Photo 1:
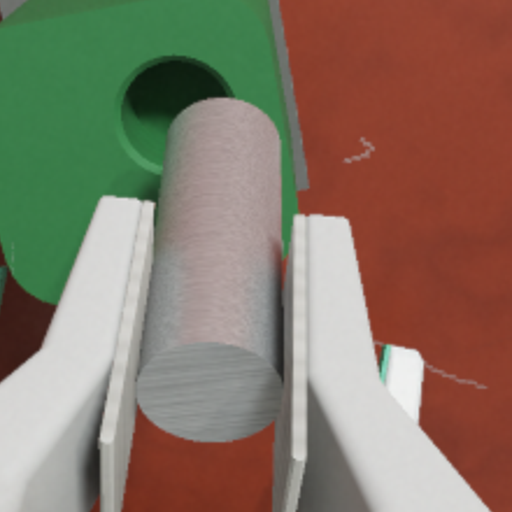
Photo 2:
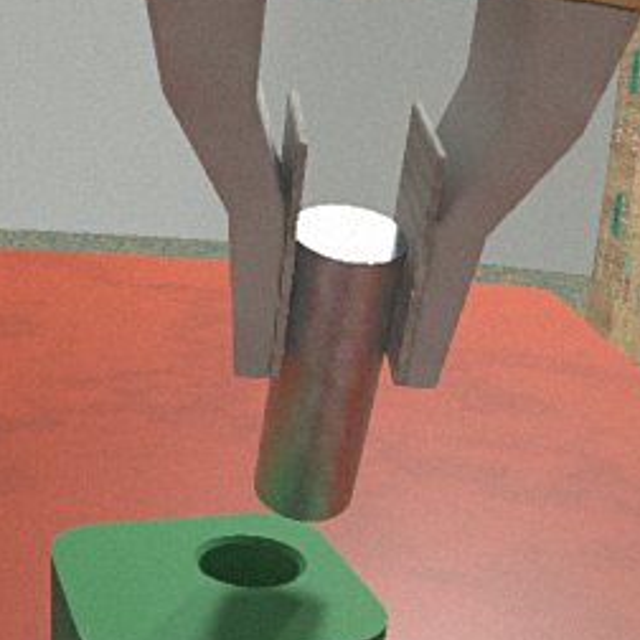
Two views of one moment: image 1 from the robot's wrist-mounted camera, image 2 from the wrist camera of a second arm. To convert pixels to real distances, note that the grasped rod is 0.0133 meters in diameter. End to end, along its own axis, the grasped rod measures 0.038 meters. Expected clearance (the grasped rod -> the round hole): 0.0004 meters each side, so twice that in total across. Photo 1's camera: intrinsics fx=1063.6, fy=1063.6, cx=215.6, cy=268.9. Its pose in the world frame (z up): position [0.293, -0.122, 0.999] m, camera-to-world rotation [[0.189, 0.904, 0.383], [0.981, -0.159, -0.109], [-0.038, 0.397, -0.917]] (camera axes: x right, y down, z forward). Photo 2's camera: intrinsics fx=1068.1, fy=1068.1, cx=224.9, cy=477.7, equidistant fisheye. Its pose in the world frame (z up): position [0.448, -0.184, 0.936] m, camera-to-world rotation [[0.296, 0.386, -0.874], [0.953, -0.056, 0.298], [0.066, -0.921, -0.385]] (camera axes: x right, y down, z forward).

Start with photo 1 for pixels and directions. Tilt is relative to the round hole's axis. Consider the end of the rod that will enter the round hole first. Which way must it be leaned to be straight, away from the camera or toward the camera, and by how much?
Away from the camera, 18°
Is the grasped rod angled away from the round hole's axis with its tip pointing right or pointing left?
left
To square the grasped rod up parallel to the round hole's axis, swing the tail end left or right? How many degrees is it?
left, 3°
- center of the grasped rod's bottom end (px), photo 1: (223, 146)
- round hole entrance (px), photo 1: (175, 117)
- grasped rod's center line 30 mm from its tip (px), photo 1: (213, 330)
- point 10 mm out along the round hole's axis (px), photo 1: (169, 140)
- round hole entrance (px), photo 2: (249, 560)
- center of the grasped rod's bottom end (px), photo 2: (303, 487)
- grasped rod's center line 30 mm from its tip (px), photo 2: (339, 294)
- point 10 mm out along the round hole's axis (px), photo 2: (255, 493)
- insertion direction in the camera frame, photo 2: [-0.07, 0.92, 0.38]
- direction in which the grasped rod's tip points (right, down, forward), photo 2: [-0.10, 0.75, 0.65]
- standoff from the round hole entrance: 11 mm
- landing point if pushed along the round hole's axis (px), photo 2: (295, 561)
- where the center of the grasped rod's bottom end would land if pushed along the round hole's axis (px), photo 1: (225, 121)
